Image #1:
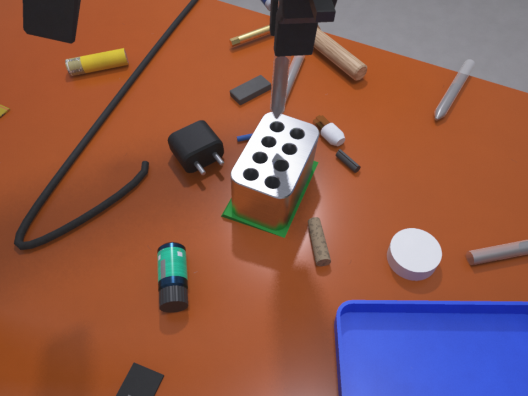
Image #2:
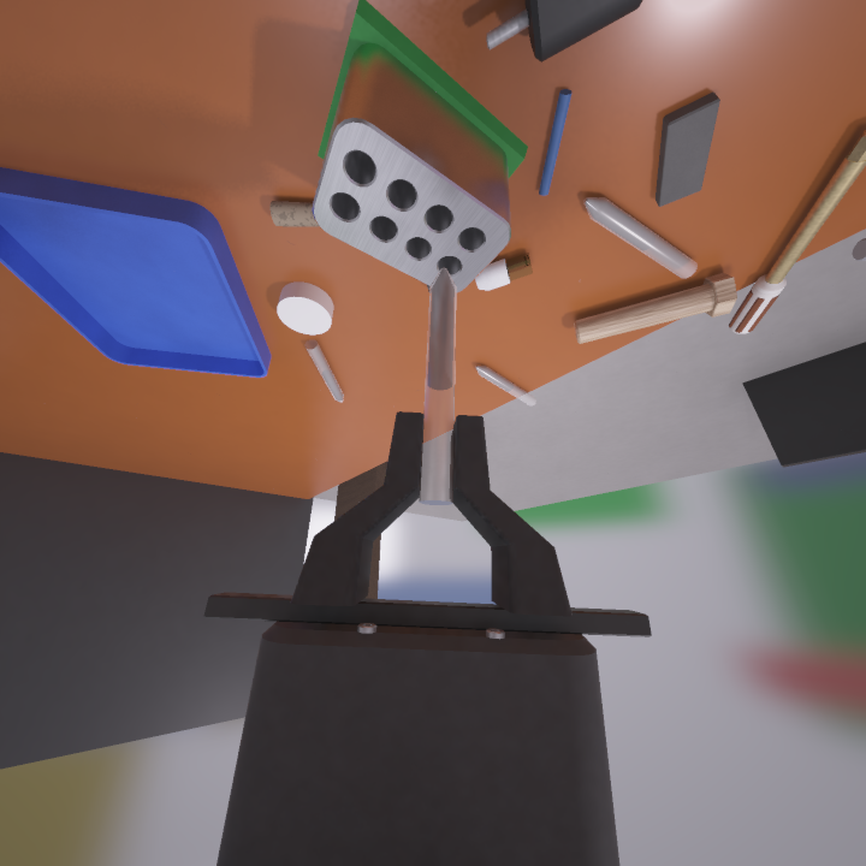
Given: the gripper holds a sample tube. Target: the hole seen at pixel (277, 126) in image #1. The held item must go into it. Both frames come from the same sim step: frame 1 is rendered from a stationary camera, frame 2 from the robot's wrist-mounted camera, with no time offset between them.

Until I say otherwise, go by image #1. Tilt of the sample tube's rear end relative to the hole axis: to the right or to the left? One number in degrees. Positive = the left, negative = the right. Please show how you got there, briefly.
Leading end at [276, 118]
50 mm back along its center line: [281, 65]
If it were straight, that would be at [281, 66]
The difference has a component of 0.3 px to the right
At about 1.49 px/mm, that's 0.3 / 1.49 = 0.2 mm
Its rear end leans asin(0.2 / 50) = 0° that way
Answer: 0
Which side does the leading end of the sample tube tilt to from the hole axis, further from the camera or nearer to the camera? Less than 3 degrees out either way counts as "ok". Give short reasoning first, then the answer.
If it were straight, the sample tube would be seen about 44° from end-on
It's seen about 44° from end-on
Its rear end leans 44 - 44 = 0°
Answer: ok
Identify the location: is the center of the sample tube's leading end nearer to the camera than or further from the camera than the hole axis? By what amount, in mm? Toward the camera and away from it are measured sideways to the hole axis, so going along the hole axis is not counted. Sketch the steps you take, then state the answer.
Image #1: leading end at [276, 118], hole at [277, 126]
Image #2: leading end at [443, 270], hole at [471, 240]
Let g be the gap along the axis, d the offset away from image #1's camera, and s the offset to the right in image #1
s ≈ -1.1 mm
In image #1 it looks 6.2 mm out along the axis: 0.68 g + 0.73 d = 6.2
In image #2 it looks -11.6 mm across the axis (right is positive): 0.94 d - 0.34 s = -11.6
Solving: g = 22.8 mm, d = -12.7 mm
Answer: 12.7 mm nearer
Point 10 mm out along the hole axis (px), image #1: [277, 118]
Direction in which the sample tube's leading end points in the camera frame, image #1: [-0.04, 0.56, 0.83]
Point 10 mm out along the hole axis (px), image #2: [471, 256]
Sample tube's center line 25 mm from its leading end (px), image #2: [442, 318]
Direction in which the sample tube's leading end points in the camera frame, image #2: [0.04, -0.94, 0.34]
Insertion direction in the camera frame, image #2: [0.04, -0.94, 0.35]
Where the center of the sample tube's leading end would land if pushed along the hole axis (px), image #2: [445, 231]
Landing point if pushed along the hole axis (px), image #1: [274, 138]
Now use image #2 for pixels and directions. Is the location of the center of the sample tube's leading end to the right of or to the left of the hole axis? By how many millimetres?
11.9 mm left
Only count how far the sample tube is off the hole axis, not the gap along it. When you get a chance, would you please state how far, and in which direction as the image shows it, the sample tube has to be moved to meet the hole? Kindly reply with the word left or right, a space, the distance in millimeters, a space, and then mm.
right 11.9 mm
